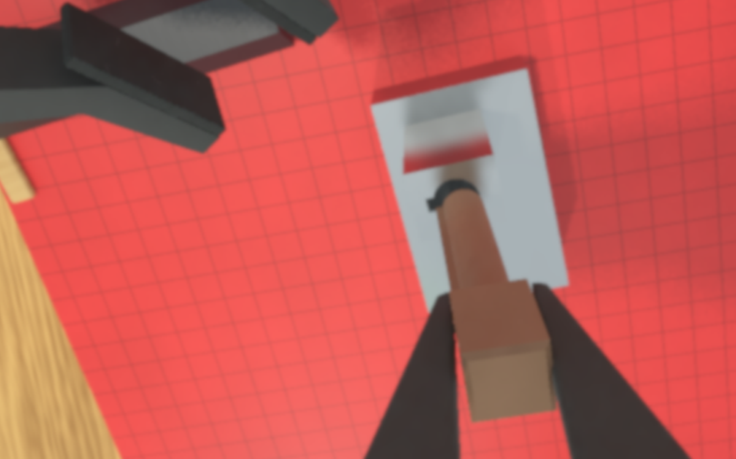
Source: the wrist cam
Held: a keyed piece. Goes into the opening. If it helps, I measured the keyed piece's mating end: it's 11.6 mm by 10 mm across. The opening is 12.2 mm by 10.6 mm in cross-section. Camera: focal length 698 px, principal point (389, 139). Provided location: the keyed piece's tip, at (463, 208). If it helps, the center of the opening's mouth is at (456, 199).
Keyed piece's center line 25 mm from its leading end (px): (477, 262)
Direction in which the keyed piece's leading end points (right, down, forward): [-0.02, -0.36, 0.93]
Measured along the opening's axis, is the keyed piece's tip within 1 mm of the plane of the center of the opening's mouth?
Yes
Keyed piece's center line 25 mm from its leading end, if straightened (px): (471, 262)
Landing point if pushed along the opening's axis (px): (463, 207)
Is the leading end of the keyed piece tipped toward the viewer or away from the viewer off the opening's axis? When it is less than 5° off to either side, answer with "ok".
ok
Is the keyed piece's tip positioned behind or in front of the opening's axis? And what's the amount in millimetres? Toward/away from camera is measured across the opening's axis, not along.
2.4 mm behind
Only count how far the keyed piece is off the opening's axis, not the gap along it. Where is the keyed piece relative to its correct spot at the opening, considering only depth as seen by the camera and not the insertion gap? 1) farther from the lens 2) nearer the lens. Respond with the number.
1
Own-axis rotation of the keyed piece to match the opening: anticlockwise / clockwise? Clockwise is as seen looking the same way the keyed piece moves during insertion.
Anticlockwise
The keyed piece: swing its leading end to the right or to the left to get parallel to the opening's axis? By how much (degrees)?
3° right
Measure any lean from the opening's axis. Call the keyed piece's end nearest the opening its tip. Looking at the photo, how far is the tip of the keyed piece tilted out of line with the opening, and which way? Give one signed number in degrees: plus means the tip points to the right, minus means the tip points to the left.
-3°
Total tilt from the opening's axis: 3°
